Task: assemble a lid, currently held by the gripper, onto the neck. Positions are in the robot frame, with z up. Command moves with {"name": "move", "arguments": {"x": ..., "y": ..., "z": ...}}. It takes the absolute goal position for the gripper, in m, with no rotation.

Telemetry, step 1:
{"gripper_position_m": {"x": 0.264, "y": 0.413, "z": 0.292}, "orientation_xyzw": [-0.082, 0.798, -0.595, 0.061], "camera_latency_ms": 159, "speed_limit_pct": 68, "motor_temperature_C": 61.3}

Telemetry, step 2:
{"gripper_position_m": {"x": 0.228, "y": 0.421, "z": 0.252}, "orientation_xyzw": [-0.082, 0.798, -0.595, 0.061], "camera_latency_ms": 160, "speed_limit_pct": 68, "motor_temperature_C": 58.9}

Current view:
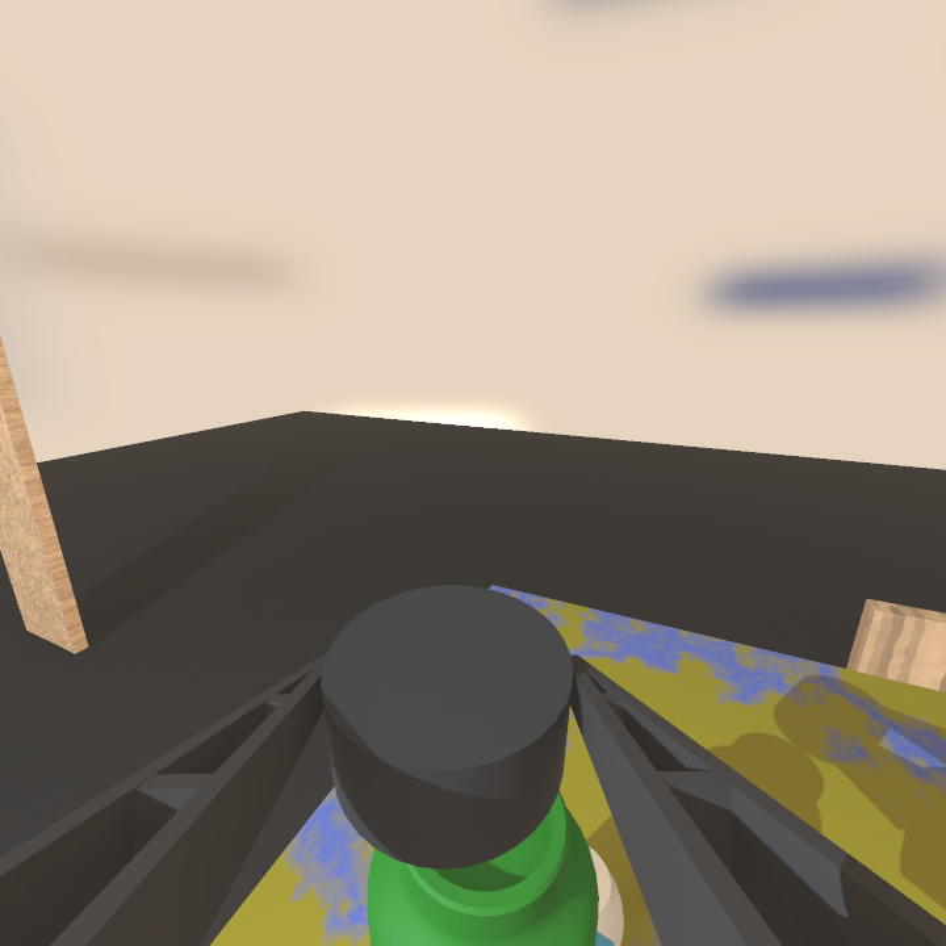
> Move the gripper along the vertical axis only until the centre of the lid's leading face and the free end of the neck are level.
{"name": "move", "arguments": {"x": 0.228, "y": 0.421, "z": 0.208}}
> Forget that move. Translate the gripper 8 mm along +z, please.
{"name": "move", "arguments": {"x": 0.228, "y": 0.421, "z": 0.260}}
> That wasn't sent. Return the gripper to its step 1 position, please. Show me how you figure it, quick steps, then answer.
Now at {"x": 0.228, "y": 0.421, "z": 0.252}
Move by {"x": 0.036, "y": -0.008, "z": 0.040}
x: 0.228 + 0.036 = 0.264
y: 0.421 - 0.008 = 0.413
z: 0.252 + 0.040 = 0.292
=> {"name": "move", "arguments": {"x": 0.264, "y": 0.413, "z": 0.292}}
